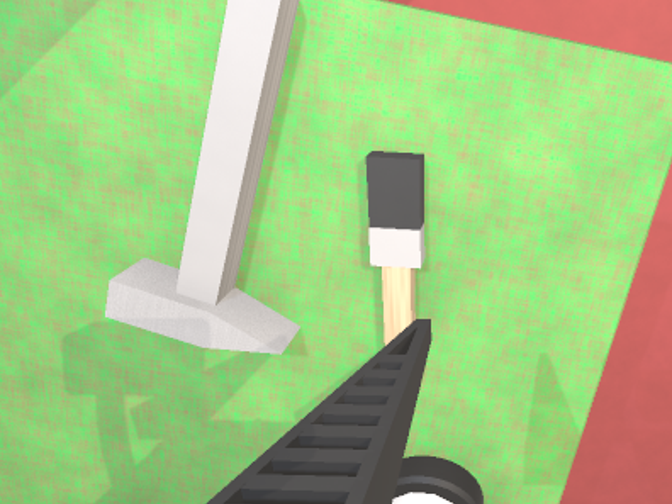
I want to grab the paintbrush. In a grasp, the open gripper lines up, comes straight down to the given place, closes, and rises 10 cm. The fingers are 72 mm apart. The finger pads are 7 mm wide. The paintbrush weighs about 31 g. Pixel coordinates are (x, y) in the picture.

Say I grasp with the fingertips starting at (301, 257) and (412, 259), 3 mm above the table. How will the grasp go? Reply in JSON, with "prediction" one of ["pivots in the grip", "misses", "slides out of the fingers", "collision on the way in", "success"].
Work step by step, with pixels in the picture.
Way in: a finger hits the paintbrush at (415, 262).
Answer: {"prediction": "collision on the way in"}
